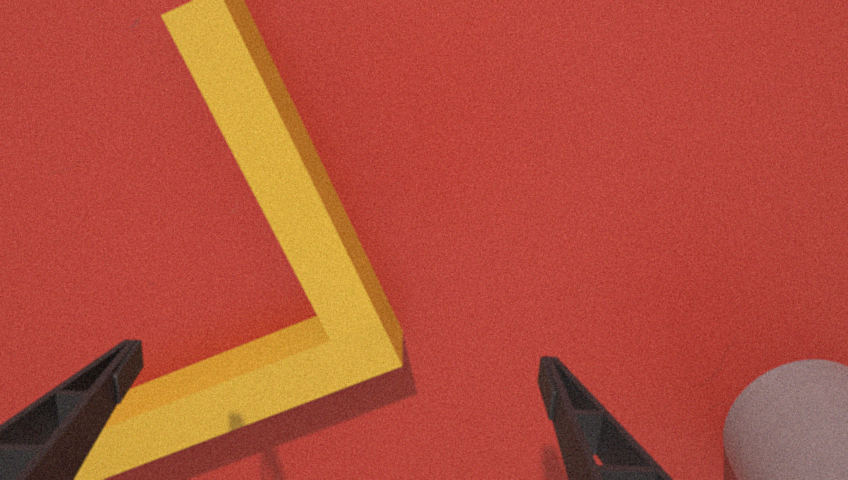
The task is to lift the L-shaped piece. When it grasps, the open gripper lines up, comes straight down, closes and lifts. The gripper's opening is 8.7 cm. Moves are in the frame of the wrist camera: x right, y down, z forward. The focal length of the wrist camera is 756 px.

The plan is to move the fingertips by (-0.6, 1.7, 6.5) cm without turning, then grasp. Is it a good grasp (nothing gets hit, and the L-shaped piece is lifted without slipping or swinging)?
No.

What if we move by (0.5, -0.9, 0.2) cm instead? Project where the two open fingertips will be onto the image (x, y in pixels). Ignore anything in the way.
(166, 310) and (557, 327)

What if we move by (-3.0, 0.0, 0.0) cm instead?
(3, 353) and (402, 369)

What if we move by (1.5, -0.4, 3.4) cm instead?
(248, 319) and (576, 332)
